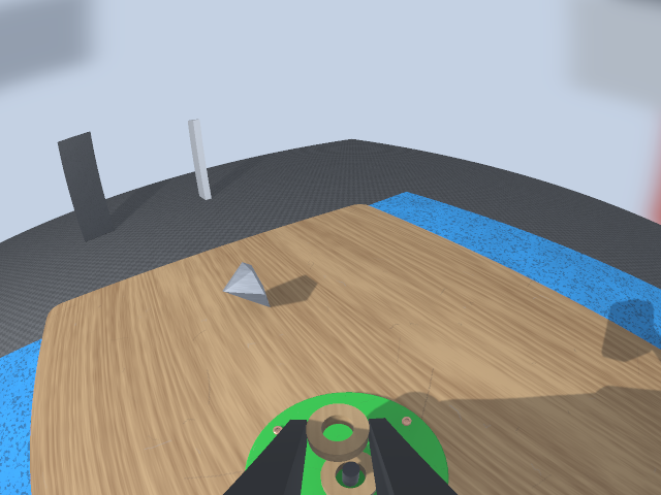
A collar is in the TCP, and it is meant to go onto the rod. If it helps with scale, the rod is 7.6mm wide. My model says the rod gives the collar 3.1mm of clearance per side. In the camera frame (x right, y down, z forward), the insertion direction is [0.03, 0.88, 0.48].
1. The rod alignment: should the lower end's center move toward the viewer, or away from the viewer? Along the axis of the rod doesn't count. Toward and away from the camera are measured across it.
Toward
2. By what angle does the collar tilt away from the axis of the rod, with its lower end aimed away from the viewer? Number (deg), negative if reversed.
-4
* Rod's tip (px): (351, 469)
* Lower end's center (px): (338, 436)
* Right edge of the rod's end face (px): (359, 468)
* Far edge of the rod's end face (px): (351, 461)
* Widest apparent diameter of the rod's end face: 18 px
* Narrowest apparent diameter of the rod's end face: 15 px
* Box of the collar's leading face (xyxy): [308, 412, 368, 462]
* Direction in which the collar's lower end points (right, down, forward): [0.05, 0.91, 0.42]
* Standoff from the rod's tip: 4.1 mm
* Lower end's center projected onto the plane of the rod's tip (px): (338, 440)
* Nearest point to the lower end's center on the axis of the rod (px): (351, 466)
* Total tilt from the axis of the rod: 4°
